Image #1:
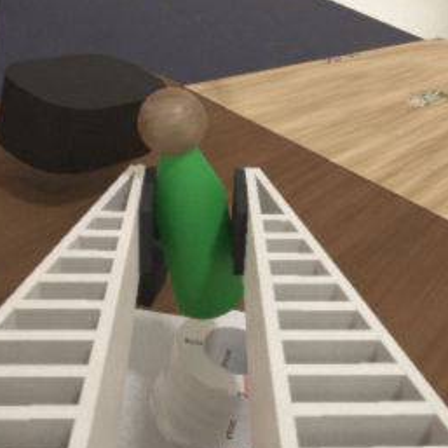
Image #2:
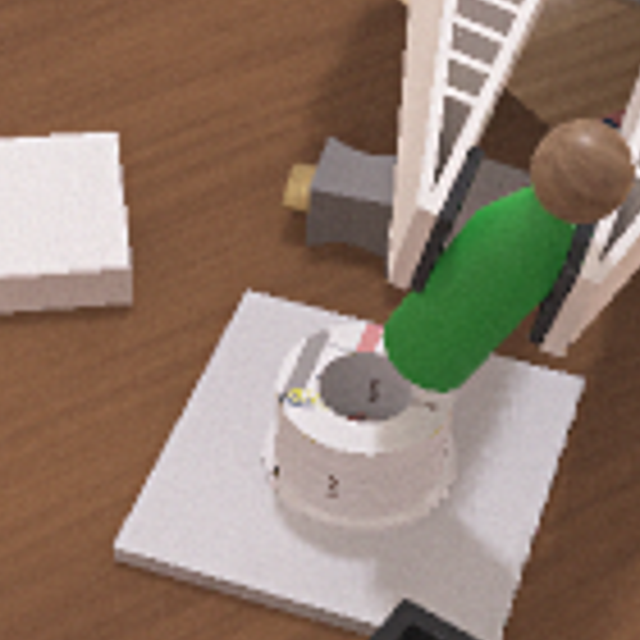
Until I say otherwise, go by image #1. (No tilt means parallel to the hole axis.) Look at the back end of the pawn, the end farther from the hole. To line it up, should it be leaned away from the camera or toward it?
Away
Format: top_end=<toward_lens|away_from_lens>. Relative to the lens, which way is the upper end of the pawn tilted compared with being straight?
top_end=toward_lens
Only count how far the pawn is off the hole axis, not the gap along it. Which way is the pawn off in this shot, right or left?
It's off to the left.
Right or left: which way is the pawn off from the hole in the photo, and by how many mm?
Left, 10 mm
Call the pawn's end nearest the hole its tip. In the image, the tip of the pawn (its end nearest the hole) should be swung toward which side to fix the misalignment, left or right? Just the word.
left
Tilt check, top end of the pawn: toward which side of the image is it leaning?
Left
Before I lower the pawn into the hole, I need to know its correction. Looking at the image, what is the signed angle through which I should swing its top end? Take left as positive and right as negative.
-23°
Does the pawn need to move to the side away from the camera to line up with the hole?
Yes
